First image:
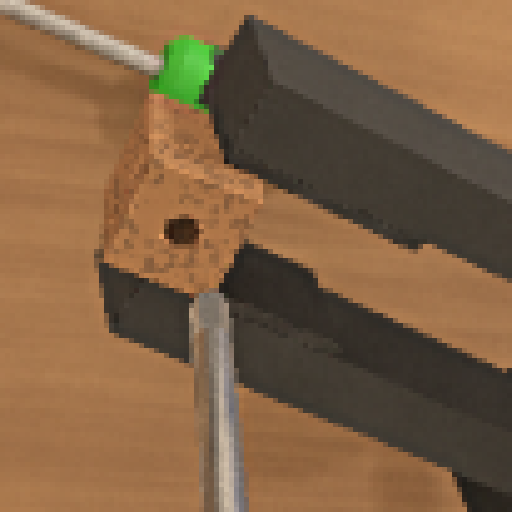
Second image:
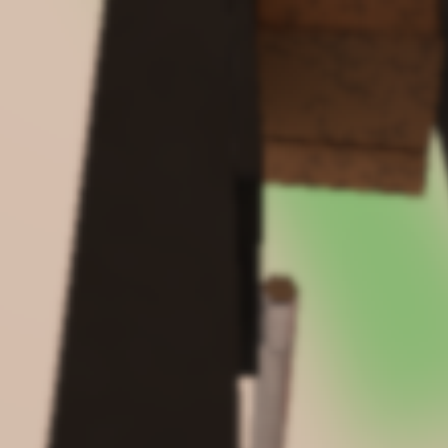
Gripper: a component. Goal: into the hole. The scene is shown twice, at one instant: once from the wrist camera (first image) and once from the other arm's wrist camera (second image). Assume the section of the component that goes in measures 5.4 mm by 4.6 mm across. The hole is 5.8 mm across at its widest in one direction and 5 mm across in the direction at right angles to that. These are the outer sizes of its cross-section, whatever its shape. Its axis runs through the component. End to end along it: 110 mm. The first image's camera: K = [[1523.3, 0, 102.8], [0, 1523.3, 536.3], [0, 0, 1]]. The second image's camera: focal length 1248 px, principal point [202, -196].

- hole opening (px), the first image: [182, 233]
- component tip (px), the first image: [208, 305]
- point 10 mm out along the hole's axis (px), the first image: [184, 267]
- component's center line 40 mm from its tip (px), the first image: [222, 481]
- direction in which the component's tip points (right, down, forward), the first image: [0.01, -0.63, 0.78]
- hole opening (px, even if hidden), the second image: [338, 130]
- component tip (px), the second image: [279, 287]
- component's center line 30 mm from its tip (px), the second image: [270, 417]
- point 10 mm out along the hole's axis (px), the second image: [334, 188]
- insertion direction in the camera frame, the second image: [-0.01, -0.84, -0.54]
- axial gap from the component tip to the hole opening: 3.0 cm
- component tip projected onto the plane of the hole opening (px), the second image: [284, 127]
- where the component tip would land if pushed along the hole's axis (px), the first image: [200, 199]

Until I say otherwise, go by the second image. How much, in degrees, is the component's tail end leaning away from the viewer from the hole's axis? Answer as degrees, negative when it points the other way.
1

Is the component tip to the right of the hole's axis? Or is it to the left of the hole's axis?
left

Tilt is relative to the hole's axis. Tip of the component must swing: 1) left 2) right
1

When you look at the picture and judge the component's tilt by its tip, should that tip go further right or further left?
The tip should go further left.

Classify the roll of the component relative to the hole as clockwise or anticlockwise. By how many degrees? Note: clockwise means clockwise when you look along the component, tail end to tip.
Can't tell exactly from this view: somewhere between 23° clockwise and 5° anticlockwise. I'd look again from closer, or from another side.
